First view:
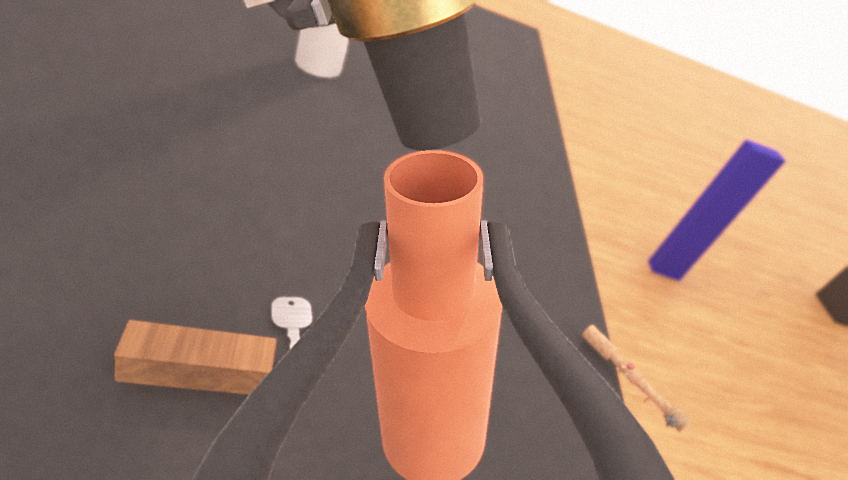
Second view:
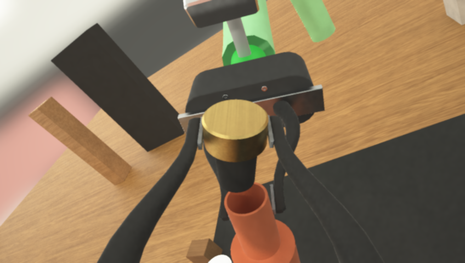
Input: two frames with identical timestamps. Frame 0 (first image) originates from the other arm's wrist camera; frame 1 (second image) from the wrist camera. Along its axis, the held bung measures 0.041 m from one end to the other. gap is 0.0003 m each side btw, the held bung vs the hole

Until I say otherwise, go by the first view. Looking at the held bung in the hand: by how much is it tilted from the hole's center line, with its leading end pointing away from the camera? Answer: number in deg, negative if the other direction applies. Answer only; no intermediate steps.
-4
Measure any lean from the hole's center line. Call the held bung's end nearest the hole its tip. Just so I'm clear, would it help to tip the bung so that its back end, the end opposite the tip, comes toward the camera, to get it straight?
Yes
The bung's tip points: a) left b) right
b
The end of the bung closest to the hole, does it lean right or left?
It leans right.
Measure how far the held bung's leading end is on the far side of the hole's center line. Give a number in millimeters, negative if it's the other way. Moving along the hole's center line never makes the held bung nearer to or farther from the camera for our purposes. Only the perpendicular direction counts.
-1.3
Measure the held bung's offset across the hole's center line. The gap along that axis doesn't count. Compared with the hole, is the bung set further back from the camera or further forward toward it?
Further forward
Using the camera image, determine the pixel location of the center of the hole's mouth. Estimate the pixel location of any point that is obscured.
[433, 176]
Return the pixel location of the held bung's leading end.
[440, 128]
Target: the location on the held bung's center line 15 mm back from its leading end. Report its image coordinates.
[424, 67]
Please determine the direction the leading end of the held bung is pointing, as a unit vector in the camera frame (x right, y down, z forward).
[0.24, 0.78, 0.58]
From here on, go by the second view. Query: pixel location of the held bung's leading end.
[236, 178]
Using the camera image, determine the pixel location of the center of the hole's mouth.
[245, 197]
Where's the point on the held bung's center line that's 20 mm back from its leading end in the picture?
[235, 151]
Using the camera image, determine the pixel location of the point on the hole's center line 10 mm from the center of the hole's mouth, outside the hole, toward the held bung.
[241, 185]
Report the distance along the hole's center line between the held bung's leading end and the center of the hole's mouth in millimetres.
14.4 mm
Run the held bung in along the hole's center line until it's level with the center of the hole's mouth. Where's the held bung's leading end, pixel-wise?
[243, 196]
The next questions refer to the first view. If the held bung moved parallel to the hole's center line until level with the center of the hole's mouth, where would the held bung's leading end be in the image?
[439, 179]
